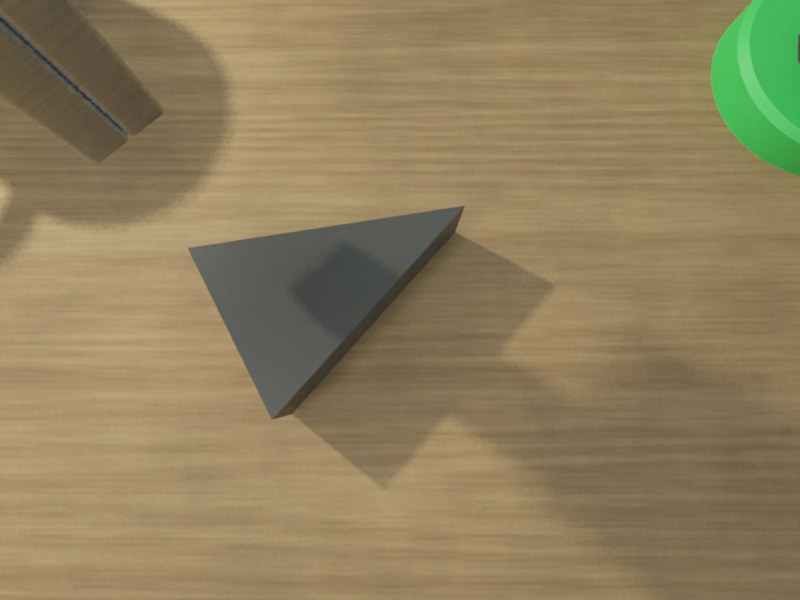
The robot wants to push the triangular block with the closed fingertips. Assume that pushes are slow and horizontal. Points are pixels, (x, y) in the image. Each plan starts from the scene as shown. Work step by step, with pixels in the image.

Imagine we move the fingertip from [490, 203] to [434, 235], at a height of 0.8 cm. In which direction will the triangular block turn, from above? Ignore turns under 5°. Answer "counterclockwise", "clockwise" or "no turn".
Center of mass: [317, 295]
Looking along the push, its line passes 0.1 cm left of the center of mass.
That leaves almost no lever to turn it.
Answer: no turn

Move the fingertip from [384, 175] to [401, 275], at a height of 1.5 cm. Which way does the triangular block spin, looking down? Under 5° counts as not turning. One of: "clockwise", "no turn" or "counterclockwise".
Center of mass: [317, 295]
Looking along the push, its line passes 3.3 cm left of the center of mass.
Pushing on the left turns it clockwise.
Answer: clockwise

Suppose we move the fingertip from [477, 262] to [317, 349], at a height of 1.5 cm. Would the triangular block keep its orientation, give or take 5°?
Center of mass: [317, 295]
Looking along the push, its line passes 1.8 cm left of the center of mass.
Pushing on the left turns it clockwise.
Answer: No

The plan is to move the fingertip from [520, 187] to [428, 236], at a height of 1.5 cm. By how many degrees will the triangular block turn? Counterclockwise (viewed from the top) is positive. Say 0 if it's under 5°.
Center of mass: [317, 295]
The line of the push goes through the center of mass.
That leaves almost no lever to turn it.
Answer: 0
